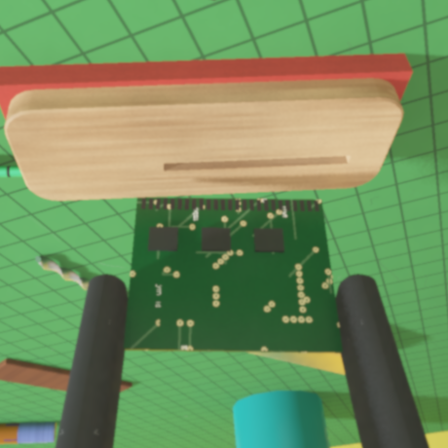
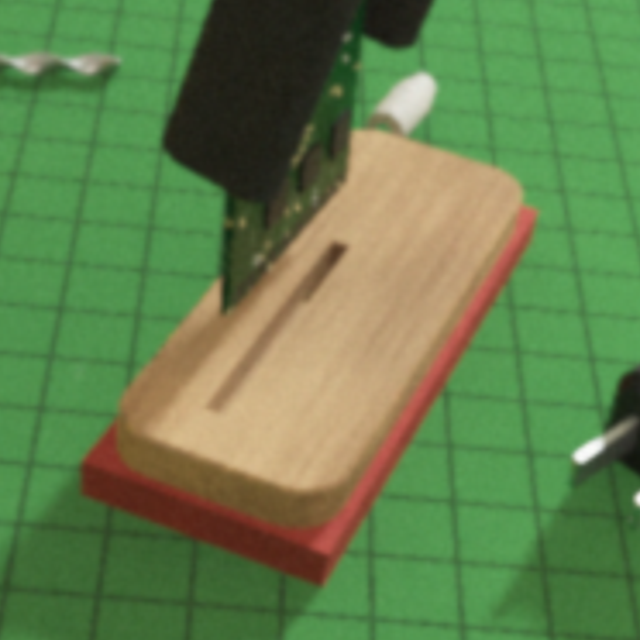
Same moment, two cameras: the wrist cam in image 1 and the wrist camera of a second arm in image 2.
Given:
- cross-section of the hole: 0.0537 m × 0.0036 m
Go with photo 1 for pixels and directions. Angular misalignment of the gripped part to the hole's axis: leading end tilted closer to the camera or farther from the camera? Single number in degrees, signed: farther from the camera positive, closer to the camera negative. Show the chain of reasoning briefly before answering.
If it were straight, the gripped part would be seen about 55° from end-on
It's seen about 59° from end-on
Its tail end leans 59 - 55 = 4° farther from the camera, so its leading end points closer to the camera
So: -4
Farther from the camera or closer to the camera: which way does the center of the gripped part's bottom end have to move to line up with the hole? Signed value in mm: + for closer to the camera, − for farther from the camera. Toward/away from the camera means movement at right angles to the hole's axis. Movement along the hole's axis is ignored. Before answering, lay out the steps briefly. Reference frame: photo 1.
Photo 1: leading end at (229, 199), hole at (257, 163)
Photo 2: leading end at (287, 244), hole at (281, 322)
Let g be the gap along the axis, d the offset away from photo 1's camera, and s the offset to the right in photo 1
s ≈ -9.2 mm
In photo 1 it looks 8.7 mm out along the axis: 0.79 g + 0.61 d + 0.02 s = 8.7
In photo 2 it looks -0.7 mm across the axis (right is positive): -0.98 d - 0.18 s = -0.7
Solving: g = 9.4 mm, d = 2.4 mm
So: +2.4
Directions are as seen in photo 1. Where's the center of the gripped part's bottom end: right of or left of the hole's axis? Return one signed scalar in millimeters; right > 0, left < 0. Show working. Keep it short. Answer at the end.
Leading end at (229, 199), hole at (257, 163)
Gap along the axis ≈ 9.4 mm
Pushed straight in, it lands at (226, 172)
Its miss has a component of 31.8 px left
Scale that way ≈ 3.46 px/mm
Offset = 31.8 / 3.46 = 9.2 mm
So: -9.2
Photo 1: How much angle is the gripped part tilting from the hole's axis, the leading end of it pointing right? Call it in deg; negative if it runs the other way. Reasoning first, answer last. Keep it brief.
Leading end at (229, 199)
30 mm back along its center line: (231, 302)
If it were straight, that would be at (240, 299)
The difference has a component of 9.2 px left
At about 4.03 px/mm, that's 9.2 / 4.03 = 2.3 mm
Its tail end leans asin(2.3 / 30) = 4° that way, so its leading end points right
So: +4
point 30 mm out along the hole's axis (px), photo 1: (271, 255)
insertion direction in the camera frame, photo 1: [-0.06, -0.78, 0.62]
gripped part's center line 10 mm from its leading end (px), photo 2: (291, 192)
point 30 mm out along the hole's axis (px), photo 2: (300, 173)
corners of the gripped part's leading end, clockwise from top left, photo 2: (337, 181), (346, 183), (229, 315), (220, 312)
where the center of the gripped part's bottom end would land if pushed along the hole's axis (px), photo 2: (281, 288)
